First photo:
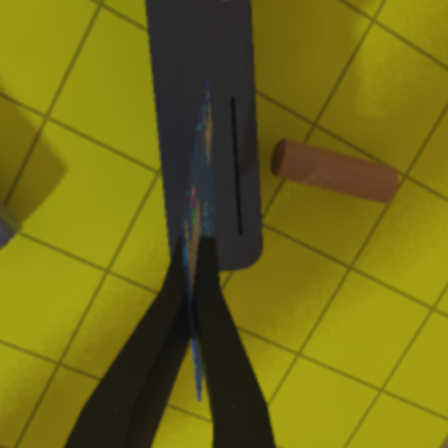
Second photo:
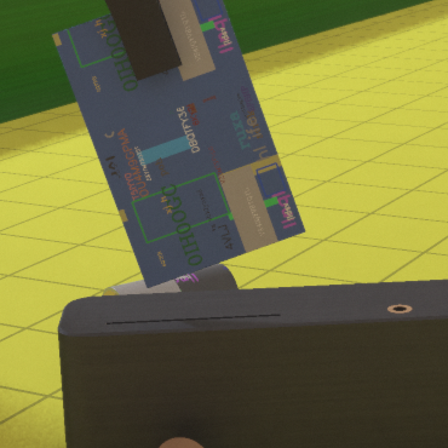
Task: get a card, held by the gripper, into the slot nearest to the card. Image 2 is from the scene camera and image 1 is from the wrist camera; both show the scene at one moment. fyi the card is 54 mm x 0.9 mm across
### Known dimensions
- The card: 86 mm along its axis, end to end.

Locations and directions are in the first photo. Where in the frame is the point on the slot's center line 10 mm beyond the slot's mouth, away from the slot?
(239, 173)
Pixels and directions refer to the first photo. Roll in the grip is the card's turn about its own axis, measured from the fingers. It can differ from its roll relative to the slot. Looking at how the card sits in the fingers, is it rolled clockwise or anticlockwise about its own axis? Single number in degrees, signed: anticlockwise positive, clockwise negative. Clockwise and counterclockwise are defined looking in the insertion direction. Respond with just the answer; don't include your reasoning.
0
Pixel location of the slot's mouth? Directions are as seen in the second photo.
(193, 319)
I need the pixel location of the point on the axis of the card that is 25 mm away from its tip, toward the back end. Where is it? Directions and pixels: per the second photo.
(199, 187)
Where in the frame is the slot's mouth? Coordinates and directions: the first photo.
(236, 168)
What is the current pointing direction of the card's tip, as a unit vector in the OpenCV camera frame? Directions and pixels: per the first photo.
[-0.02, -0.55, 0.84]
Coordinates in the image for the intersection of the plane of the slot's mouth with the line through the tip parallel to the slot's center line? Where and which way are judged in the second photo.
(228, 307)
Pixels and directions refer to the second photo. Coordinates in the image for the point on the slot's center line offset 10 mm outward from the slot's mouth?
(192, 289)
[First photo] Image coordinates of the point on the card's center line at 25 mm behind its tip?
(207, 185)
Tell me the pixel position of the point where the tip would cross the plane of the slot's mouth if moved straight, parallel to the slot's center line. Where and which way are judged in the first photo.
(208, 141)
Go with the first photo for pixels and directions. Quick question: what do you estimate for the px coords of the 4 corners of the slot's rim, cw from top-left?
(230, 98), (234, 98), (242, 233), (238, 233)
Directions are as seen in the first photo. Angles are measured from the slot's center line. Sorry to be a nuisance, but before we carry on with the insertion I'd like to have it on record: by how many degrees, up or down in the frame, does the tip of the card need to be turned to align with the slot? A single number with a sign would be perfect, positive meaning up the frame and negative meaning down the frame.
-18°
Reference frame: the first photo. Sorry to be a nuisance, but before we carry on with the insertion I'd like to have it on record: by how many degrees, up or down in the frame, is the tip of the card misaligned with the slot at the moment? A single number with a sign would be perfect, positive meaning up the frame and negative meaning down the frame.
+18°
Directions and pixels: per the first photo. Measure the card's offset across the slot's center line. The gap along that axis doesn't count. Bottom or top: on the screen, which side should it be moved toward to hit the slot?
bottom
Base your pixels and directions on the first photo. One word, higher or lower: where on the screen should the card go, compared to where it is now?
lower
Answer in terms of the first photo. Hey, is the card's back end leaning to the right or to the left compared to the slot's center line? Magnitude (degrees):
Left, 7 degrees
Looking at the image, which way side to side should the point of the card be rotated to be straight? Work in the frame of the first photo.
Left
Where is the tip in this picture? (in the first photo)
(211, 148)
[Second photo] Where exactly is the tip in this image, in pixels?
(226, 260)
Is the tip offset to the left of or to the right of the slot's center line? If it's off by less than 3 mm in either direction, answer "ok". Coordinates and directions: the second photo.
Right
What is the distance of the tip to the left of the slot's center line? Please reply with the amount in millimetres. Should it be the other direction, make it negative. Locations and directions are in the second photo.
-11.3
